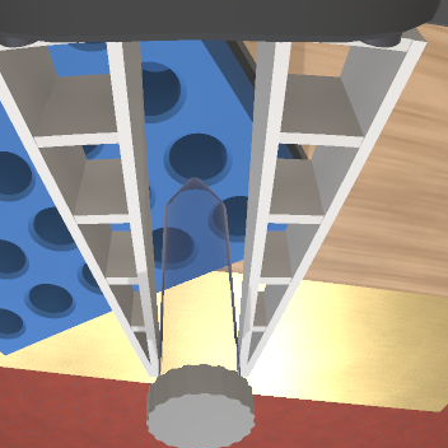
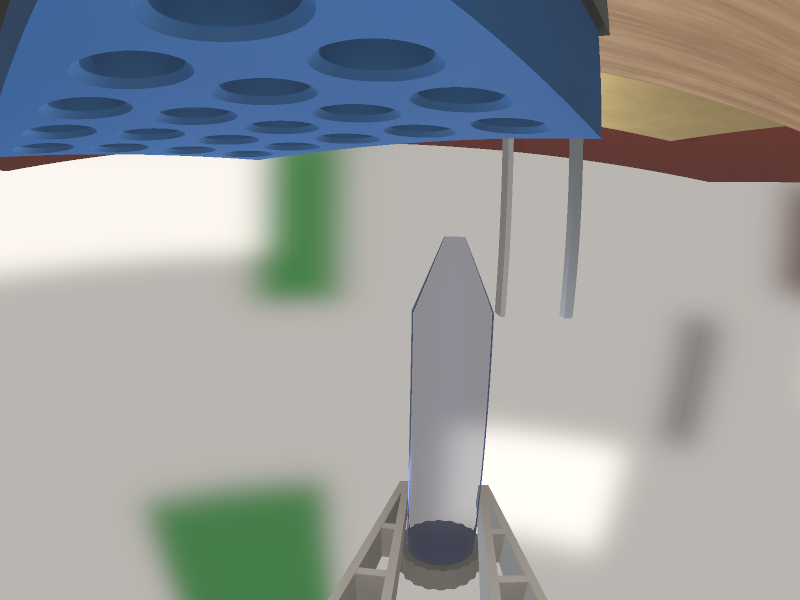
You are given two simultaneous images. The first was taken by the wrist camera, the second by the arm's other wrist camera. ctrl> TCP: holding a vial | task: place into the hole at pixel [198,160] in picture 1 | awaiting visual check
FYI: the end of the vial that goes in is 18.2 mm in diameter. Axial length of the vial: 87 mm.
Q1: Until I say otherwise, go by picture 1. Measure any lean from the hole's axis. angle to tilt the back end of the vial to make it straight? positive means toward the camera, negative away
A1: -3.1°
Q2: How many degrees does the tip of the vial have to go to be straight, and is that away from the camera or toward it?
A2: 3.1°, toward the camera
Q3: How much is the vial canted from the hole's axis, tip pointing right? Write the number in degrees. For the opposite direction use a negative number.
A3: -1.1
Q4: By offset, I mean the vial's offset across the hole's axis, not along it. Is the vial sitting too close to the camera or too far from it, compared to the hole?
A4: Too close
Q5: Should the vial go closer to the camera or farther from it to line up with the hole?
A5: Farther
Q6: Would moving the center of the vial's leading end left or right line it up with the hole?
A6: right
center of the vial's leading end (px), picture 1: (194,183)
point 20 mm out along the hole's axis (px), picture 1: (198,193)
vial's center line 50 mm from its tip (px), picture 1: (197,297)
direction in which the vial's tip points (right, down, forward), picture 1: [-0.02, -0.79, 0.61]
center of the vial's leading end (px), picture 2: (454,236)
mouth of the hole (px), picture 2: (461,101)
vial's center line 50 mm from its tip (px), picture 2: (446,449)
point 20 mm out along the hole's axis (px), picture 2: (459,178)
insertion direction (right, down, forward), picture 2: [0.03, -0.98, -0.21]
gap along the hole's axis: 33.6 mm
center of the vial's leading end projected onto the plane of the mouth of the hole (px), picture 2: (458,84)
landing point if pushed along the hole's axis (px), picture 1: (195,127)
